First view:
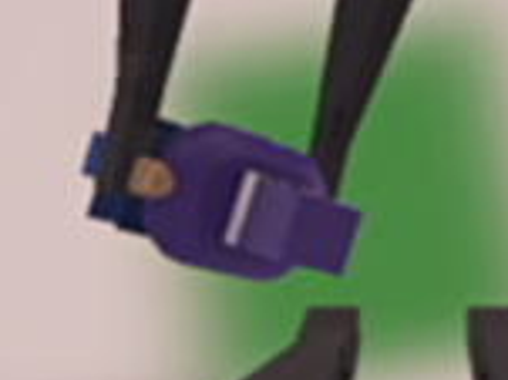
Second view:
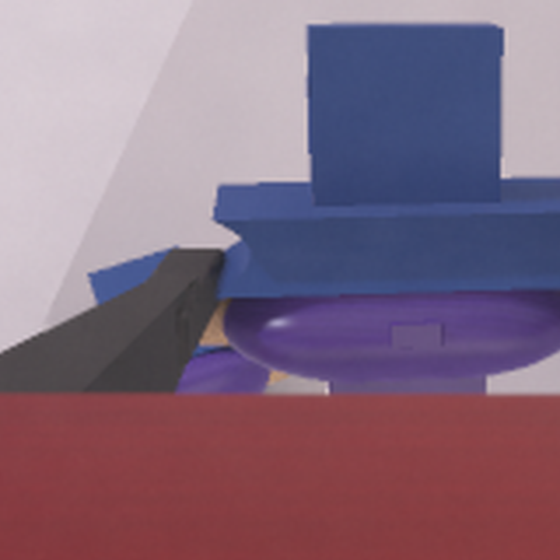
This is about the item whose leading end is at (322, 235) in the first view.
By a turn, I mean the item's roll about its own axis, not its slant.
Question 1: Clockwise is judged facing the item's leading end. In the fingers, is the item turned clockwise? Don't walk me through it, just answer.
Yes
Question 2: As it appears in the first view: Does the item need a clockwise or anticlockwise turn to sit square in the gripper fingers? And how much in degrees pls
6 degrees anticlockwise
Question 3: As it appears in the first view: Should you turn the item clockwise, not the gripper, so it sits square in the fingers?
No
